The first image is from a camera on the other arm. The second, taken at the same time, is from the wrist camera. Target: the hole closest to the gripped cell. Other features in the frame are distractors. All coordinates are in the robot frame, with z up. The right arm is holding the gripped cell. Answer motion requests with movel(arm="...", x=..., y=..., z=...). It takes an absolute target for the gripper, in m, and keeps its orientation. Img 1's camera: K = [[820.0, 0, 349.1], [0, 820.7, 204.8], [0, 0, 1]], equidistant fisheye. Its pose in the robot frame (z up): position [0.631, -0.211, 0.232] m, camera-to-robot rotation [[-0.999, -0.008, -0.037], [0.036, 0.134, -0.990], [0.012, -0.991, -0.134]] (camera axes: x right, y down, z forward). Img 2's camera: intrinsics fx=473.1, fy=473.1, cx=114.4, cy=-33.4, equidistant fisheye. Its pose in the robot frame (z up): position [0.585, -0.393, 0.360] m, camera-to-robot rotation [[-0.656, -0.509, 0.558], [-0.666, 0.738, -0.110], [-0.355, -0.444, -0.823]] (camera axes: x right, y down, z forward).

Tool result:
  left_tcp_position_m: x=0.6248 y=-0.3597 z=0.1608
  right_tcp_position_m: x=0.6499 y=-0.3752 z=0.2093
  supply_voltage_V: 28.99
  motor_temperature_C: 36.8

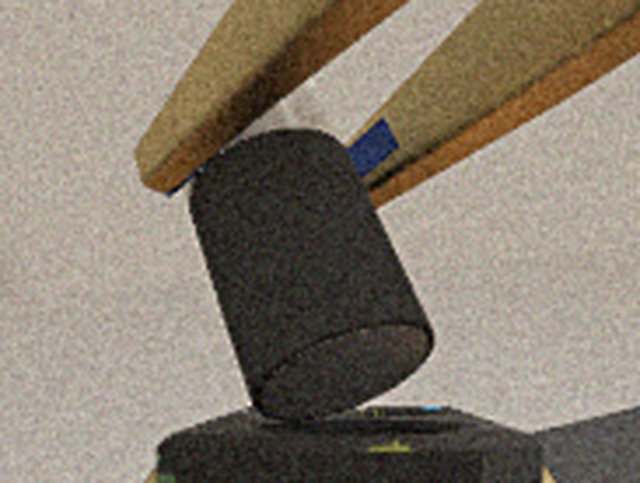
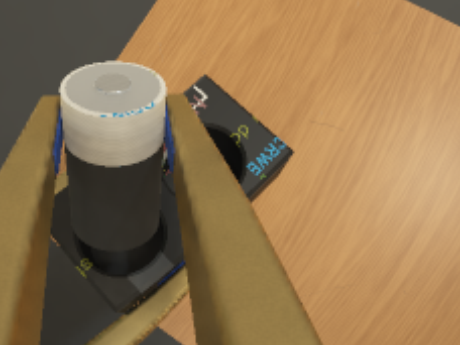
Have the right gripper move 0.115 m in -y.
movel(arm="right", x=0.6499, y=-0.4902, z=0.2093)
